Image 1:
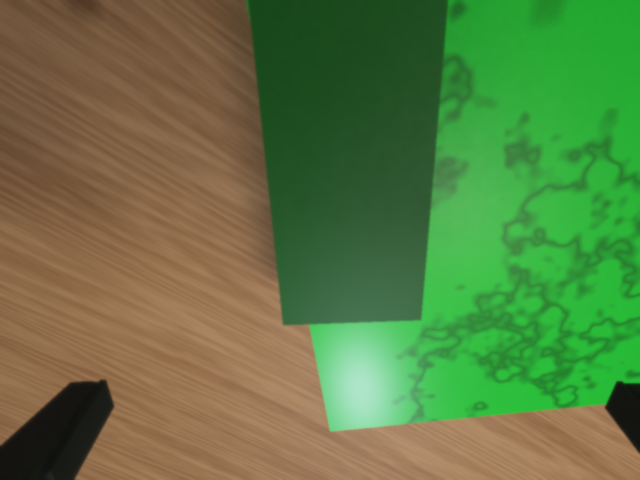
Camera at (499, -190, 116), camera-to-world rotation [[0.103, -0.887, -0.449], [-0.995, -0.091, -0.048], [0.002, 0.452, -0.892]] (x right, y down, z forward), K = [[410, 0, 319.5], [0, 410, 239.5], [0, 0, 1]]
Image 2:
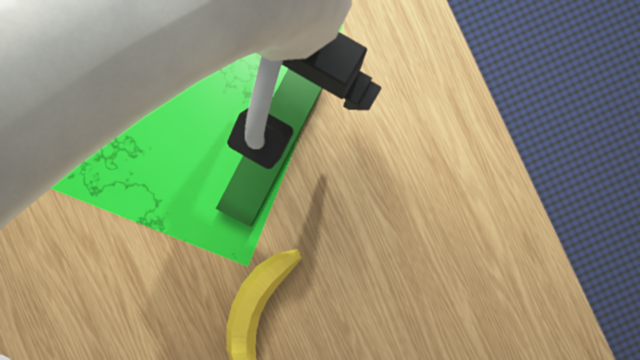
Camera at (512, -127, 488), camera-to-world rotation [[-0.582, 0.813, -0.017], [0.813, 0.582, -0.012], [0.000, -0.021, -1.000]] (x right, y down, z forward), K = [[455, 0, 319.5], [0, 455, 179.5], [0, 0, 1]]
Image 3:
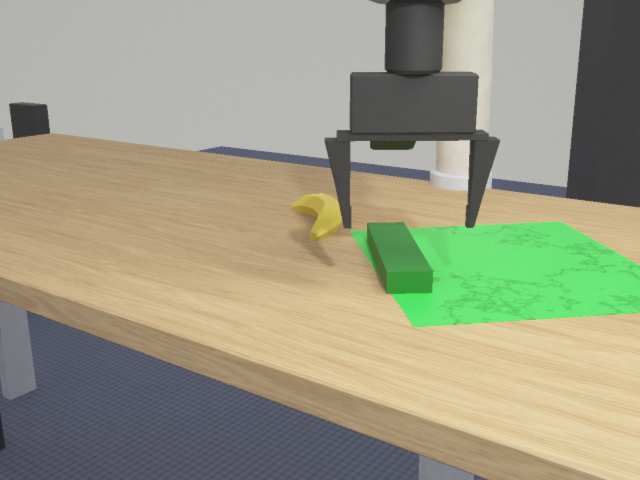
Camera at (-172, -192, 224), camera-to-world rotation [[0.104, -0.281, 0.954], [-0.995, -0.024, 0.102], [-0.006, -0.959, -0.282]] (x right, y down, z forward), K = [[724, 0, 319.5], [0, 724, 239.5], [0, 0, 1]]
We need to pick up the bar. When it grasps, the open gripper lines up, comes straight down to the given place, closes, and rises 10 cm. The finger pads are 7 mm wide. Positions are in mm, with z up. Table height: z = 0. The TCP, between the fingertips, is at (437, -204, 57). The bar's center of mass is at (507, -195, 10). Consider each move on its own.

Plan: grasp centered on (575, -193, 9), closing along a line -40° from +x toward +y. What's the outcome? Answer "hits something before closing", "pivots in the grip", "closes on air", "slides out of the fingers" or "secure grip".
slides out of the fingers

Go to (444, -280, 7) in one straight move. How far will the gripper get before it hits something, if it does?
About 67 mm

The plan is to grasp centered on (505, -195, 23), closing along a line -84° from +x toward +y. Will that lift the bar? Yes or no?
No

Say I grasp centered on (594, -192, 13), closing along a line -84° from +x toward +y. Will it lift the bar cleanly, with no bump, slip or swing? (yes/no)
no

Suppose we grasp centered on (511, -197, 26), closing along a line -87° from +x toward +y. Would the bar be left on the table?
Yes.

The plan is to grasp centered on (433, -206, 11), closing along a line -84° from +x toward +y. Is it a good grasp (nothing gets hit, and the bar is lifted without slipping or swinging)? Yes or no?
Yes
